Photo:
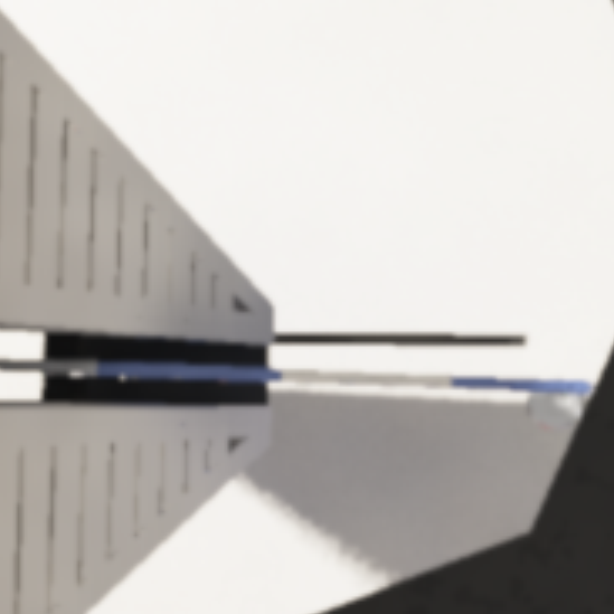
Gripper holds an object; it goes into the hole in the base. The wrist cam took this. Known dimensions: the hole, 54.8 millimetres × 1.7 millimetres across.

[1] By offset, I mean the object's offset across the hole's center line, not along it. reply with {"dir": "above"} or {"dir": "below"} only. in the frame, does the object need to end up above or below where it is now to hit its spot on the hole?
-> {"dir": "above"}

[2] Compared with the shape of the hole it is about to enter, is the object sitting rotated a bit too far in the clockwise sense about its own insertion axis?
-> Yes

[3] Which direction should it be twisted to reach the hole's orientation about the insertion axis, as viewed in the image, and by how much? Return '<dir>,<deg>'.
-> counterclockwise,1.5

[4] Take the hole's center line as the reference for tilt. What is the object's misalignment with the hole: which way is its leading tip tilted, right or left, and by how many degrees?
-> Right, 1.6 degrees
